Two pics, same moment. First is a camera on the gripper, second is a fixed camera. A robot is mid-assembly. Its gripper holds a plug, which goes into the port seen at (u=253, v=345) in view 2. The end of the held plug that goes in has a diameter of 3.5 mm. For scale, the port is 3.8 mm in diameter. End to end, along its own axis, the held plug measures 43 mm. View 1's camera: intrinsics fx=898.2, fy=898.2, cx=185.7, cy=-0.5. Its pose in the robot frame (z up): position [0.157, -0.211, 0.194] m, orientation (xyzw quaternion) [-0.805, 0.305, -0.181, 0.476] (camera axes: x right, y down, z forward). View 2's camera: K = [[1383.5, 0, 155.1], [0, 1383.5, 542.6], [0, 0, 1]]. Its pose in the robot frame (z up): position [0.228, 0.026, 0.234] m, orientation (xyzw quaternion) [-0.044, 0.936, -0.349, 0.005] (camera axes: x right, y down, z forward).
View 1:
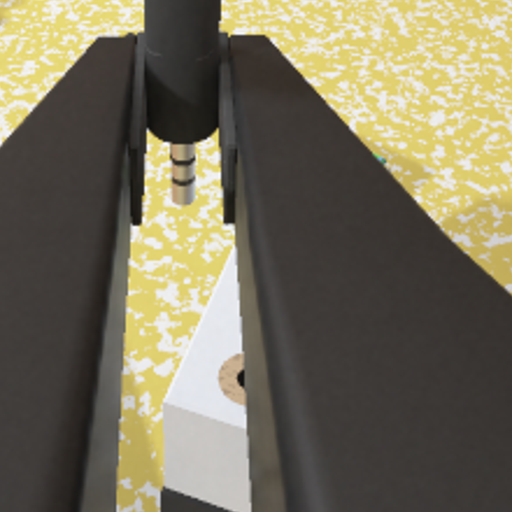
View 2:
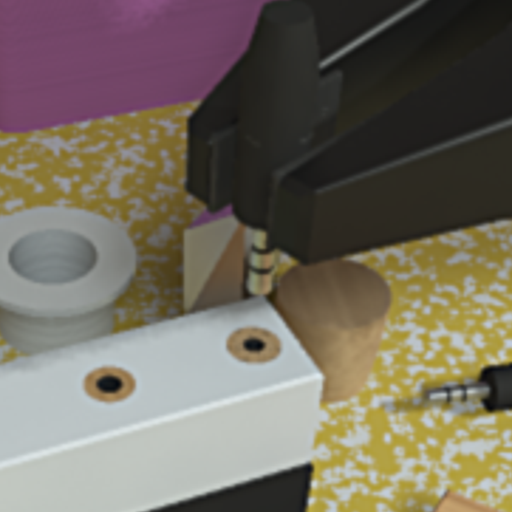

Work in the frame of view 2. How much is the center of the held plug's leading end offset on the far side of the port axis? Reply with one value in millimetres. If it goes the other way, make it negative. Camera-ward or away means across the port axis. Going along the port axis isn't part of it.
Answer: -15.3
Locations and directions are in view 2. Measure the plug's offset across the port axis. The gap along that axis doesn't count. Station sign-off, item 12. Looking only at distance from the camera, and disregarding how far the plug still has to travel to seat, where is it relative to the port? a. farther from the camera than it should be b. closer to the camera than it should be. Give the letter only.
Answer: b
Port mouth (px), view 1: [249, 378]
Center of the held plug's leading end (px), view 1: [182, 200]
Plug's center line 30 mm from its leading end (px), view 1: [182, 22]
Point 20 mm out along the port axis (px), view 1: [254, 280]
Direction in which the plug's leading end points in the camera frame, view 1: [0.00, 0.88, 0.48]
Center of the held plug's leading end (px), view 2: [259, 290]
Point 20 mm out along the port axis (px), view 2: [263, 247]
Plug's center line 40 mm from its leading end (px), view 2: [284, 36]
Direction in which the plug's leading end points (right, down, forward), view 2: [-0.02, 0.65, 0.76]
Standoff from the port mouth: 23.8 mm
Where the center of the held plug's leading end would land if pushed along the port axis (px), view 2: [247, 408]
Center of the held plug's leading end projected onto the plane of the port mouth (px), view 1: [183, 316]
